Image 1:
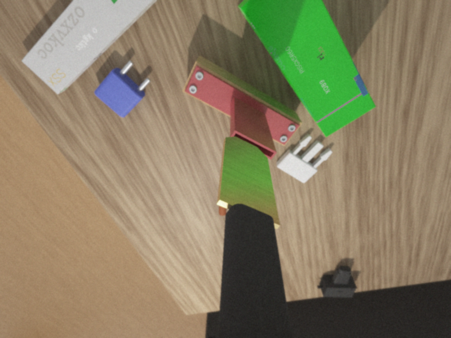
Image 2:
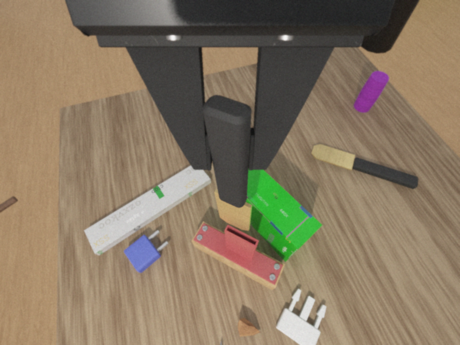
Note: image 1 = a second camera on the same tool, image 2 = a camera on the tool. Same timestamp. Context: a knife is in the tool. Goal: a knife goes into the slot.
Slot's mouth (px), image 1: (253, 145)
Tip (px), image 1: (245, 142)
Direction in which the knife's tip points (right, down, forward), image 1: [0.04, -0.56, 0.83]
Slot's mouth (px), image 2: (241, 235)
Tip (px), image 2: (234, 225)
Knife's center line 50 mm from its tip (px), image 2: (233, 203)
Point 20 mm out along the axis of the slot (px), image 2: (242, 229)
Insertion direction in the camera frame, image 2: [0.01, 0.49, 0.87]
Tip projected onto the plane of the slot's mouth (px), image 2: (234, 228)
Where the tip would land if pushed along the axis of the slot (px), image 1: (245, 136)

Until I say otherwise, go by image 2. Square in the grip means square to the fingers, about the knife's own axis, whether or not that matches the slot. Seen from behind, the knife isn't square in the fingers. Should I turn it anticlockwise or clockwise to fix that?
anticlockwise

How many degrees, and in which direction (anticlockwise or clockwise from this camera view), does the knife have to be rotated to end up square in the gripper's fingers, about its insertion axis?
26°, anticlockwise

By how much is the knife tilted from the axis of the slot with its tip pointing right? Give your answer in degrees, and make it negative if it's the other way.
1

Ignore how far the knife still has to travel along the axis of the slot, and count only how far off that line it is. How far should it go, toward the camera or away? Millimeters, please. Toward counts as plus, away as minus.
+6.1 mm

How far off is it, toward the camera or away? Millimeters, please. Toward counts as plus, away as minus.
-6.1 mm

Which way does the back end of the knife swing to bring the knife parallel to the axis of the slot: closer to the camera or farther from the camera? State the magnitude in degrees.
0 degrees

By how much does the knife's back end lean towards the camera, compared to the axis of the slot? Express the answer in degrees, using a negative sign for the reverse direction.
0

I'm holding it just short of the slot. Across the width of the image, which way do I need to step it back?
To the right.
